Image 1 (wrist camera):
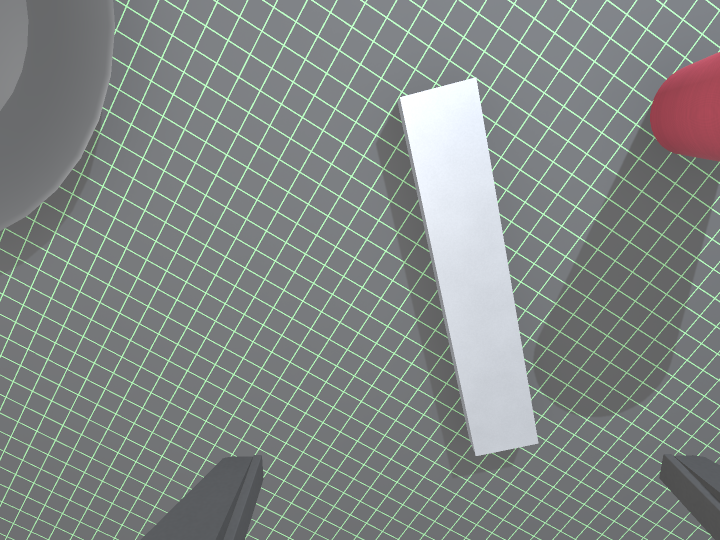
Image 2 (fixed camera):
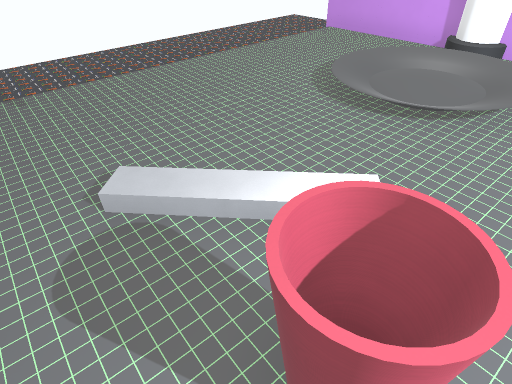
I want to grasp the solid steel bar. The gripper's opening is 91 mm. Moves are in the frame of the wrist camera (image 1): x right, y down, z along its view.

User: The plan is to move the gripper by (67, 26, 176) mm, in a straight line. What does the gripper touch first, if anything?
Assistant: The table
